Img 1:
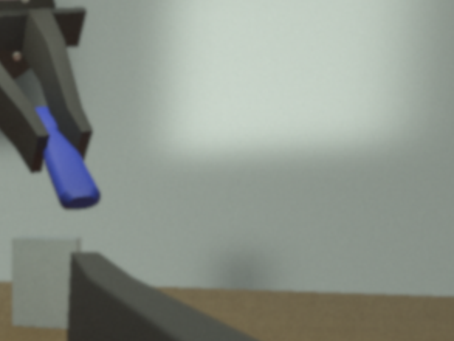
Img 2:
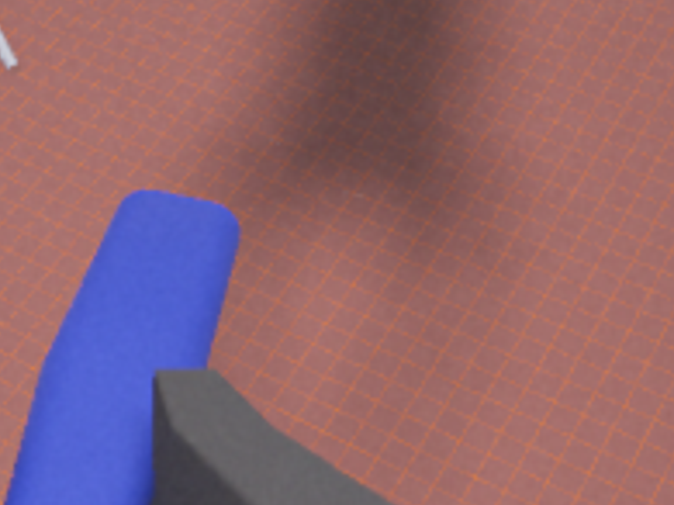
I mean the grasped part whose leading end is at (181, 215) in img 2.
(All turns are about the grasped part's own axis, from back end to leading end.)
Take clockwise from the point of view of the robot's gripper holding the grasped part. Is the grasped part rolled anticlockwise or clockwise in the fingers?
Clockwise
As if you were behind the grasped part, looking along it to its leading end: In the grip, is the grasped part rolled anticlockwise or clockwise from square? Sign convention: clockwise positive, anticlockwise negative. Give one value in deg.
7
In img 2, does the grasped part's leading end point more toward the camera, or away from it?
Away
